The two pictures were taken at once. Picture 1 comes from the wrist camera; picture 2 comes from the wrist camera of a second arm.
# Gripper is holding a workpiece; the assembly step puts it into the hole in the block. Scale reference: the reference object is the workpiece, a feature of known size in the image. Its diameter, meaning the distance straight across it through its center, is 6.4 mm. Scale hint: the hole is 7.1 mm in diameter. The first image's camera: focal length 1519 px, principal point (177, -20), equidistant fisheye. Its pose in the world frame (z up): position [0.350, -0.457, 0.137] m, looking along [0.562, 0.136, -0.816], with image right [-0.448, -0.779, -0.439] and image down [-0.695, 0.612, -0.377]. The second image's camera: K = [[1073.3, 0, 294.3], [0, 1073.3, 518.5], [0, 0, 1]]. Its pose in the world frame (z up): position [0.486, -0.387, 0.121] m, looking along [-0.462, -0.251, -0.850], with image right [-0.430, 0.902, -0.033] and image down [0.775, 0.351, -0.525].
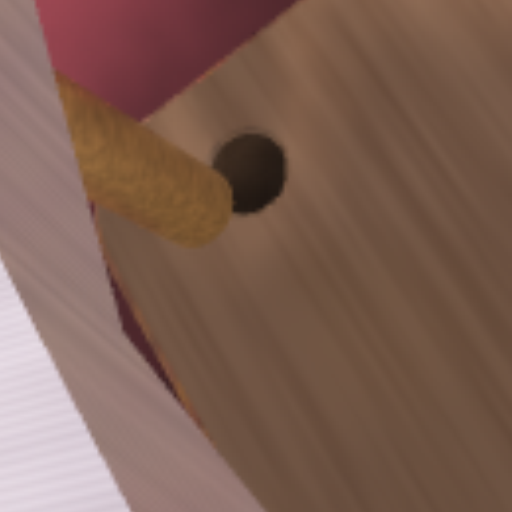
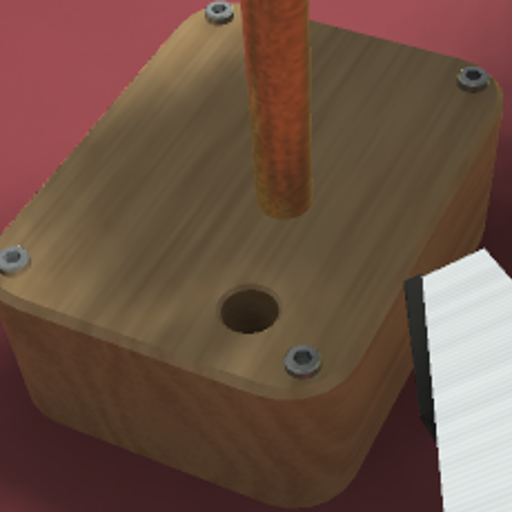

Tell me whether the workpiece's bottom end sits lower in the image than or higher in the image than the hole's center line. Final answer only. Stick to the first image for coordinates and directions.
lower

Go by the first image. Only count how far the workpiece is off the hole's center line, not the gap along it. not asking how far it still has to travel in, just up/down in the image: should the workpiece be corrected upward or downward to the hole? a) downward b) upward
b

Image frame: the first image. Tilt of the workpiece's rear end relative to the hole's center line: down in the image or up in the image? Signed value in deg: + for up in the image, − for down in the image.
1

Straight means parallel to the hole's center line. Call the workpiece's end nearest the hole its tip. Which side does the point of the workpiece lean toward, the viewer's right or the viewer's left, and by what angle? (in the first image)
The viewer's right, 2°

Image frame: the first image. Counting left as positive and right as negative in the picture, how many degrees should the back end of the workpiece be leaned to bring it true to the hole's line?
-2°

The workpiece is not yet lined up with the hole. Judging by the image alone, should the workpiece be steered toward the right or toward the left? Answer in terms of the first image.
Toward the left

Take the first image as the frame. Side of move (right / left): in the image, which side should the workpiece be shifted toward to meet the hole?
Left
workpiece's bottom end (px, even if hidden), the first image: (199, 209)
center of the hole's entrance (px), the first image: (245, 171)
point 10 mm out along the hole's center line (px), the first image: (194, 137)
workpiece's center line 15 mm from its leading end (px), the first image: (98, 151)
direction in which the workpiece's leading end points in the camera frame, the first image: [0.47, 0.39, 0.79]
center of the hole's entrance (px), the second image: (249, 308)
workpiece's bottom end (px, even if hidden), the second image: (284, 202)
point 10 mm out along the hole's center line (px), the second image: (243, 247)
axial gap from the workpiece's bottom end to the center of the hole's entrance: 11.9 mm
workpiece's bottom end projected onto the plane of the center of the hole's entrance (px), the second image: (288, 278)
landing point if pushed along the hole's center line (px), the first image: (260, 245)

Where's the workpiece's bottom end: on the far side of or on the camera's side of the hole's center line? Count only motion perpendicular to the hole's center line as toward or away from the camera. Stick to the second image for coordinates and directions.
far side

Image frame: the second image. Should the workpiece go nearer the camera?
Yes

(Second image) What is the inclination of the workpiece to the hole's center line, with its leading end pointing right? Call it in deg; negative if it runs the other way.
0
